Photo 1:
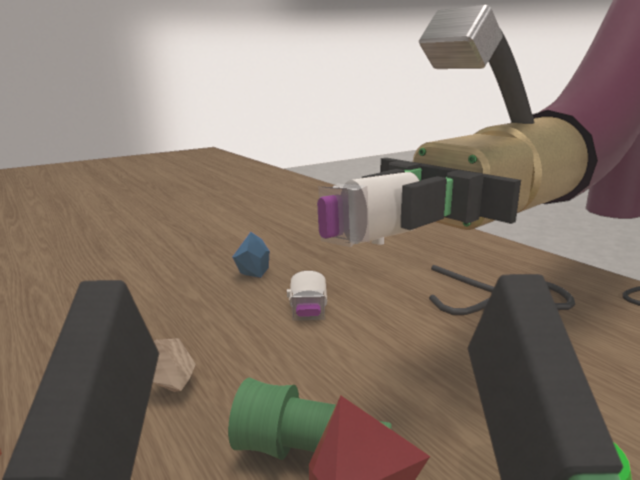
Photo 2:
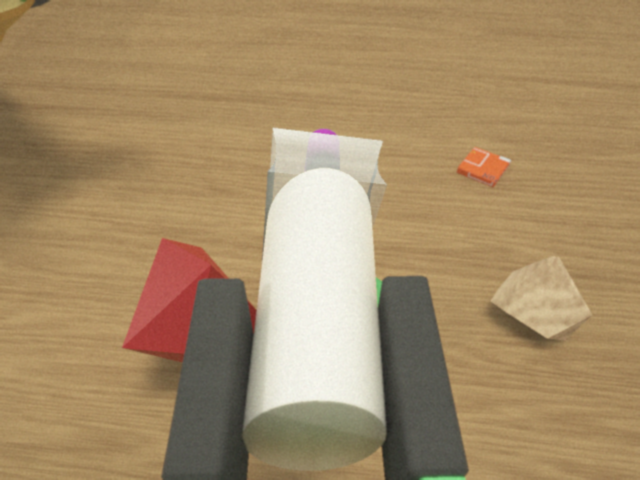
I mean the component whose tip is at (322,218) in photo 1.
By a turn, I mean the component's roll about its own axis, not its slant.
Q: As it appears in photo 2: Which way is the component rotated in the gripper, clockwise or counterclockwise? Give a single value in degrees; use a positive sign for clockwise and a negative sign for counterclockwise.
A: 7
